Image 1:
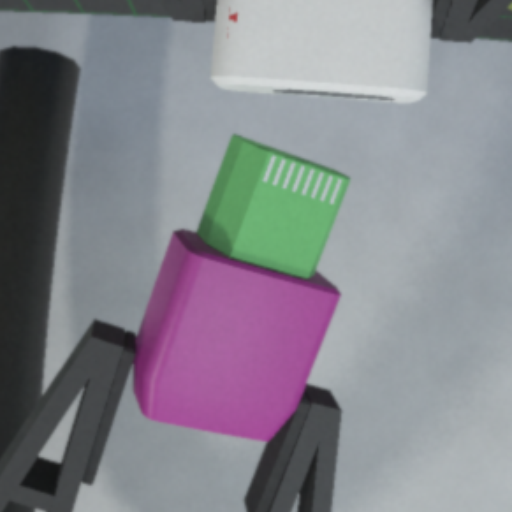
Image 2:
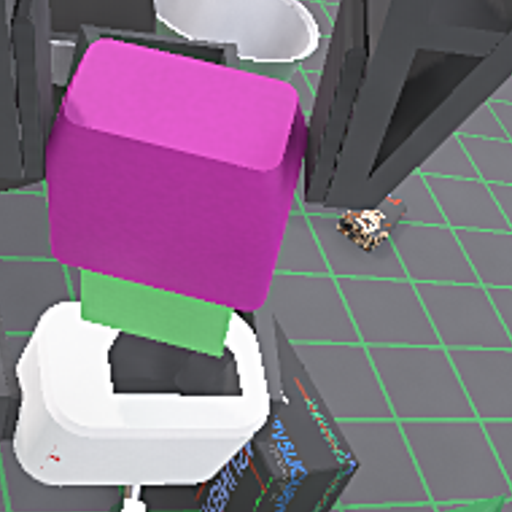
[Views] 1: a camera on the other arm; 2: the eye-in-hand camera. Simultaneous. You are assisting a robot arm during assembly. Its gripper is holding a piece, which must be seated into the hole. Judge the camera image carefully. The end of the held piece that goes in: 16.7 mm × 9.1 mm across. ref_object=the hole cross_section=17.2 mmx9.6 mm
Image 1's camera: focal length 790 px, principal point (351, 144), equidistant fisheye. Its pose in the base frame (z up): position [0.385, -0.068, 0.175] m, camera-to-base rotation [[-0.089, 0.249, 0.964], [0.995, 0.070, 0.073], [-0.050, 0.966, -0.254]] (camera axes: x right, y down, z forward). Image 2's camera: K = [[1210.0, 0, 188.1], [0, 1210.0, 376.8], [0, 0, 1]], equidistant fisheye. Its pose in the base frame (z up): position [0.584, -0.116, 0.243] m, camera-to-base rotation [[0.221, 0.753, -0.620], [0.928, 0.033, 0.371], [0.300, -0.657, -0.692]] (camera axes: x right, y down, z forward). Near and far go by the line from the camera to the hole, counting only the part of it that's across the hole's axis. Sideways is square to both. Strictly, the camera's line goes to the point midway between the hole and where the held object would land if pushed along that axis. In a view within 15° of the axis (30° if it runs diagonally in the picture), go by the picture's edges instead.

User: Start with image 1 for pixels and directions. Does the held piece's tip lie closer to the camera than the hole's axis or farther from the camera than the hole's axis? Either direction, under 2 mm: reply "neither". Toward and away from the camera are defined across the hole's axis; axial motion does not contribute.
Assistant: Closer
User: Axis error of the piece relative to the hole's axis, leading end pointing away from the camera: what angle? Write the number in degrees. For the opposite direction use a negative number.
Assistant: -1
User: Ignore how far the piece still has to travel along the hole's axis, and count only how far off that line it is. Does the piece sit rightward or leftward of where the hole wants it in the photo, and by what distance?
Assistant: Leftward, 4 mm
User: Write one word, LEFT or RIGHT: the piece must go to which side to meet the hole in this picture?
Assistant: RIGHT
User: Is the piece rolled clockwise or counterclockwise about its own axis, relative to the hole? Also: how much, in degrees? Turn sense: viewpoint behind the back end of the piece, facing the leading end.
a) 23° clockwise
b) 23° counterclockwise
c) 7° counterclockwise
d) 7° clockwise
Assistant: a
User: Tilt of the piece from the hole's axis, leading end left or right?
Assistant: Right
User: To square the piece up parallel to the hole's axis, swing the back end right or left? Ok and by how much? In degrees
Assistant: Right, 17°
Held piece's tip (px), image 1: (297, 157)
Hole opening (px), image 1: (334, 94)
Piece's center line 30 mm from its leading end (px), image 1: (222, 356)
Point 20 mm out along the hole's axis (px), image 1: (324, 237)
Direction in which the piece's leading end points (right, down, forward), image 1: [0.36, -0.93, -0.01]
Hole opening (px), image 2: (173, 360)
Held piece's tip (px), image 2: (161, 306)
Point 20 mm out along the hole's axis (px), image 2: (234, 278)
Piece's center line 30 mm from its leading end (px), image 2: (176, 162)
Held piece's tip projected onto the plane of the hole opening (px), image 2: (137, 342)
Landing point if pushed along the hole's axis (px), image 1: (301, 91)
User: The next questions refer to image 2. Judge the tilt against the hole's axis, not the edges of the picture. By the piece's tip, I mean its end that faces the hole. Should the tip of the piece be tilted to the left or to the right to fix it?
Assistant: The tip should be tilted to the left.
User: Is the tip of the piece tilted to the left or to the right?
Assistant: The tip is tilted to the right.
